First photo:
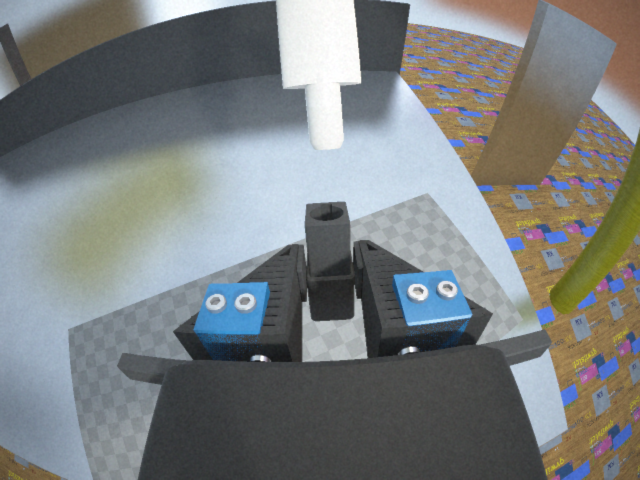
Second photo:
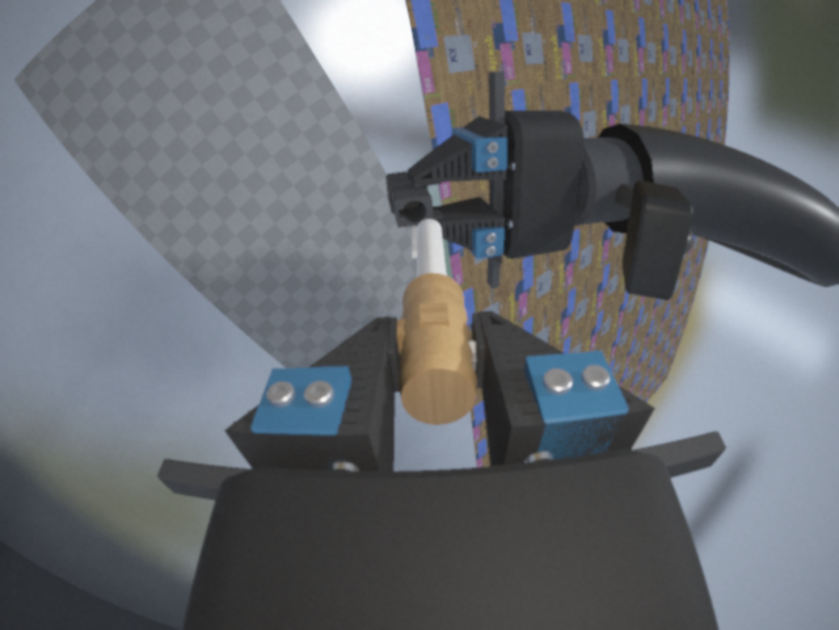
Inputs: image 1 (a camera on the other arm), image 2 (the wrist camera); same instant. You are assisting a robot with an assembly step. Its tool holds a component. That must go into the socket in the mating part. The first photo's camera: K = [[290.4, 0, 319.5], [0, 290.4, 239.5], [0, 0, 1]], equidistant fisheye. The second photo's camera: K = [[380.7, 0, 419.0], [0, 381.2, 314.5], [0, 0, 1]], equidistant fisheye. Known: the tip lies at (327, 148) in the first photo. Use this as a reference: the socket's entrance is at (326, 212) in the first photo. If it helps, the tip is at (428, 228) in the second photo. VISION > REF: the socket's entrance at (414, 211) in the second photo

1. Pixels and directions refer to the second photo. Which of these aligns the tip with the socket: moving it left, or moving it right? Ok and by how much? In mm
Left, 3.4 mm

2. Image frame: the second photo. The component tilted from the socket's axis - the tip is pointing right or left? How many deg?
Right, 8 degrees
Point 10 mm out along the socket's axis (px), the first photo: (325, 186)
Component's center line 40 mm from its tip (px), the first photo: (316, 25)
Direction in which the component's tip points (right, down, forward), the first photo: [0.08, 0.92, 0.39]
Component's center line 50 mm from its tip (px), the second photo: (432, 293)
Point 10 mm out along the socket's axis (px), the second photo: (417, 219)
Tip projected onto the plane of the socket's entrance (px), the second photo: (420, 208)
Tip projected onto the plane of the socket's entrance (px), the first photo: (331, 216)
